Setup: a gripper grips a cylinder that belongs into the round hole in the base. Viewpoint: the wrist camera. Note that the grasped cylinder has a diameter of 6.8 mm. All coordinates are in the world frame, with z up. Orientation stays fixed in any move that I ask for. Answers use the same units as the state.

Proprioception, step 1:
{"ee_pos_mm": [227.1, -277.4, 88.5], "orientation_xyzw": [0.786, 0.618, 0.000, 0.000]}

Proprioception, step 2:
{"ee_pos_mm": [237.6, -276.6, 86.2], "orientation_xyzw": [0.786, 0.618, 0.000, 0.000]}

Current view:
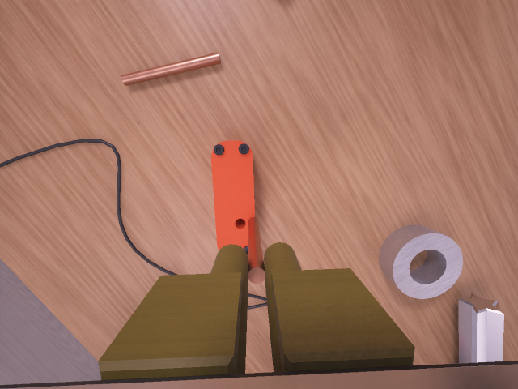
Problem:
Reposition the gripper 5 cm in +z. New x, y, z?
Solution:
[237.6, -276.6, 136.2]
